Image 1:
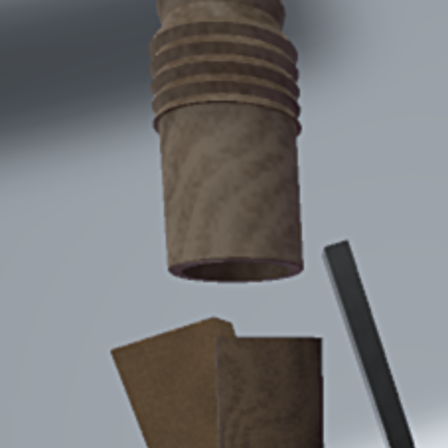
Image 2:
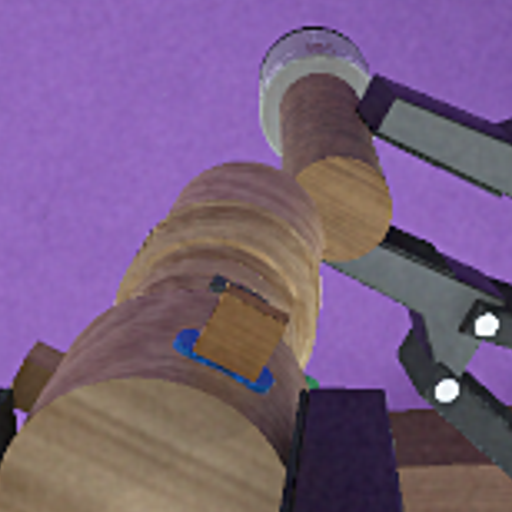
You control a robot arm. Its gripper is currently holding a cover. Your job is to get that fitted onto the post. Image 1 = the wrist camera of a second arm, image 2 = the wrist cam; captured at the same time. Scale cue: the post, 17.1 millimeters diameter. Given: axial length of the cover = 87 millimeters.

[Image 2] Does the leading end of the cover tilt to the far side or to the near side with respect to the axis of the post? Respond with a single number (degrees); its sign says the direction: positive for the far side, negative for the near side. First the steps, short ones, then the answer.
Leading end at (246, 236)
50 mm back along its center line: (200, 363)
If it were straight, that would be at (242, 363)
The difference has a component of 2.3 px to the near side
At about 8.05 px/mm, that's 2.3 / 8.05 = 0.3 mm
Its rear end leans asin(0.3 / 50) = 0° that way
Answer: 0
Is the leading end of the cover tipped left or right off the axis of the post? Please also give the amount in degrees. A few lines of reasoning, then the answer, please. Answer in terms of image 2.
Leading end at (246, 236)
50 mm back along its center line: (200, 363)
If it were straight, that would be at (242, 363)
The difference has a component of 41.8 px left
At about 8.75 px/mm, that's 41.8 / 8.75 = 4.8 mm
Its rear end leans asin(4.8 / 50) = 6° that way, so its leading end points right
Answer: right, 6 deg
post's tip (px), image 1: (269, 337)
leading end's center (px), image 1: (236, 271)
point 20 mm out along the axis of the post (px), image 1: (266, 209)
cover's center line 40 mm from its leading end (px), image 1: (223, 35)
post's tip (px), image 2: (338, 210)
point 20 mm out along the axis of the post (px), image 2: (345, 248)
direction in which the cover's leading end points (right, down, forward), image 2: [-0.01, -0.33, 0.94]
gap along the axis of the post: 11.4 mm
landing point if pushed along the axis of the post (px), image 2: (246, 214)
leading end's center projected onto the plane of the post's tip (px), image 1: (238, 338)
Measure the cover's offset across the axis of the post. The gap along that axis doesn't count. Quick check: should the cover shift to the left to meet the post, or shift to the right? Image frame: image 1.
It should shift to the right.
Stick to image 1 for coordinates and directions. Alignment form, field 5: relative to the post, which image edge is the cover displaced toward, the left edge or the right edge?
Left edge
